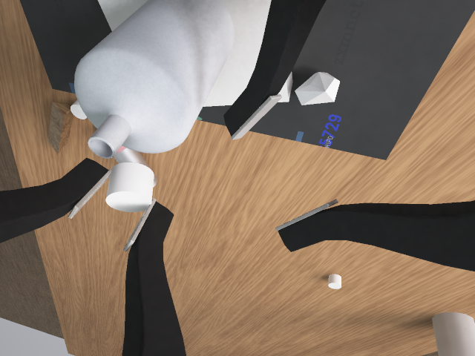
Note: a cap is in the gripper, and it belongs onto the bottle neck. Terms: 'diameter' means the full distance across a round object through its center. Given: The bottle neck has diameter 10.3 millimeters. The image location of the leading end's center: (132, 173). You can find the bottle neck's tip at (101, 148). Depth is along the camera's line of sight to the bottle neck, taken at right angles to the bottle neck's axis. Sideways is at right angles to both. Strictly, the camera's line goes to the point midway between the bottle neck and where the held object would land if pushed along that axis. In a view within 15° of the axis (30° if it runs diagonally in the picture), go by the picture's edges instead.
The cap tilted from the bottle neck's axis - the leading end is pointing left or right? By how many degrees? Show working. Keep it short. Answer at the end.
Leading end at (132, 173)
10 mm back along its center line: (129, 198)
If it were straight, that would be at (119, 194)
The difference has a component of 10.3 px right
At about 3.1 px/mm, that's 10.3 / 3.1 = 3.3 mm
Its rear end leans asin(3.3 / 10) = 19° that way, so its leading end points left
=> 19° left
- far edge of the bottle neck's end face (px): (96, 155)
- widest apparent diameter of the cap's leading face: 43 px
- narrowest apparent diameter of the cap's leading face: 22 px
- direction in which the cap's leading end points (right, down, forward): [-0.06, -0.84, 0.53]
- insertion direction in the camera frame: [0.22, -0.71, 0.67]
